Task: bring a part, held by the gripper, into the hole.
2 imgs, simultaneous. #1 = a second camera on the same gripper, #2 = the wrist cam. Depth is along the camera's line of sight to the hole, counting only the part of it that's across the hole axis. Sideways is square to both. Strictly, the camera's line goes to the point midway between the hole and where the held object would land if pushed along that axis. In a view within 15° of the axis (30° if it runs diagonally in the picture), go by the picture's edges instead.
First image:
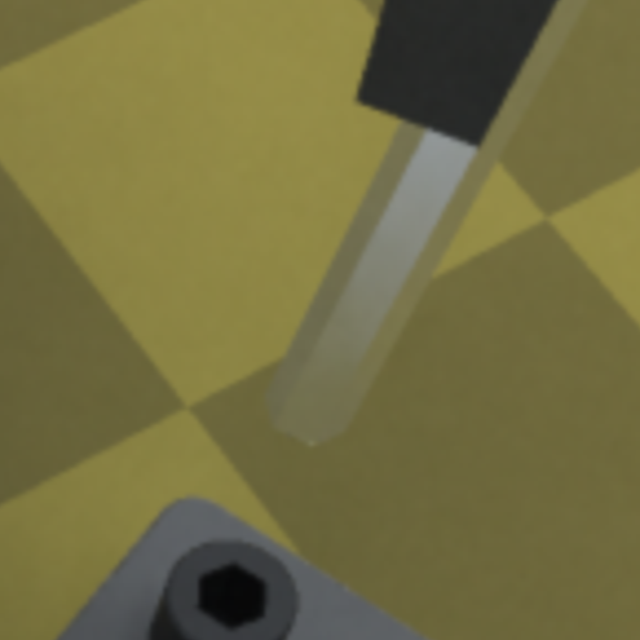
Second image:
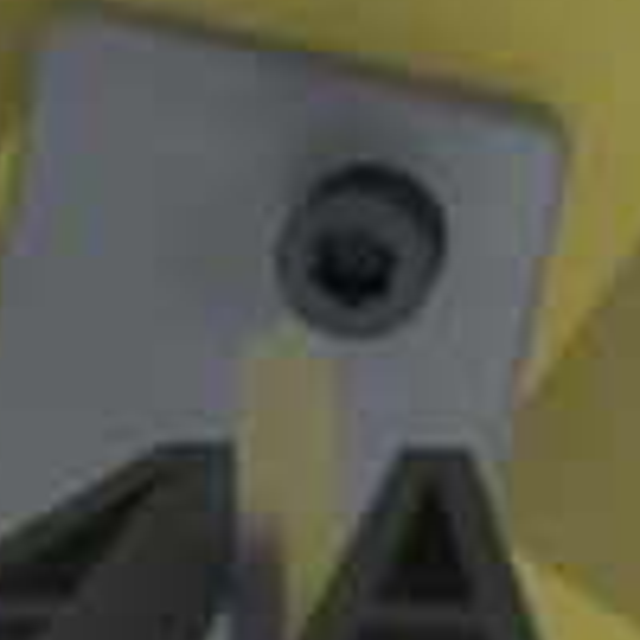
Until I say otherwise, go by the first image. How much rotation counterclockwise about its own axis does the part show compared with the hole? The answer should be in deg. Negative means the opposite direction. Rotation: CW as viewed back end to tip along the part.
12

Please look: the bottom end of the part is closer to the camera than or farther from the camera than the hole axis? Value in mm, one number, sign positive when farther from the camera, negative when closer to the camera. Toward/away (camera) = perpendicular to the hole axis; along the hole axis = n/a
0.2

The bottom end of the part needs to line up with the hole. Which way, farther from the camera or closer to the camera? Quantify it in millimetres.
0.2 mm closer

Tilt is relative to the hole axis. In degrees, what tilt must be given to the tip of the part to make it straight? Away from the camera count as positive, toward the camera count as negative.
+11°

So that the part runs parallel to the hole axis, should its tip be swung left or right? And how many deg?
4 degrees right

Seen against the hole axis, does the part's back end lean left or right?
Right
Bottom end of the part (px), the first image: (302, 416)
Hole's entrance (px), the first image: (232, 596)
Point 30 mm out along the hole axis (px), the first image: (312, 414)
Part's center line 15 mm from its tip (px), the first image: (376, 278)
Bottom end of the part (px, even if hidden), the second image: (285, 362)
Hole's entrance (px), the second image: (352, 266)
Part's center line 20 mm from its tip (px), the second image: (286, 466)
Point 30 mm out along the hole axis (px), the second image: (280, 375)
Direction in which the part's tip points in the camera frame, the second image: [-0.24, -0.32, 0.92]
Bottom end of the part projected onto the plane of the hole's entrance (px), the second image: (355, 259)
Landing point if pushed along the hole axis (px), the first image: (226, 591)
